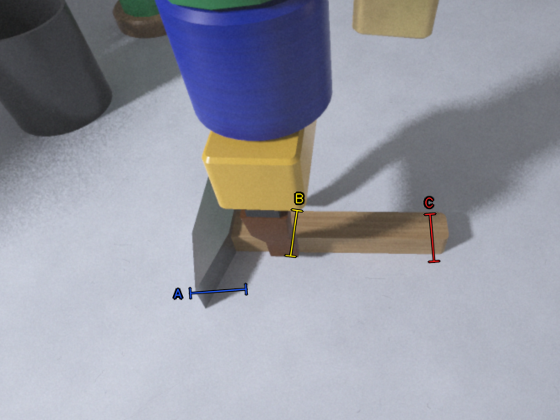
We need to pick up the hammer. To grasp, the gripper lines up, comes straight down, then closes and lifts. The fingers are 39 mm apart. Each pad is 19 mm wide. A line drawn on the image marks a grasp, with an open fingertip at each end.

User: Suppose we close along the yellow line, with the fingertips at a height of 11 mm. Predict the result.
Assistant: It's held firmly, and lifts cleanly.
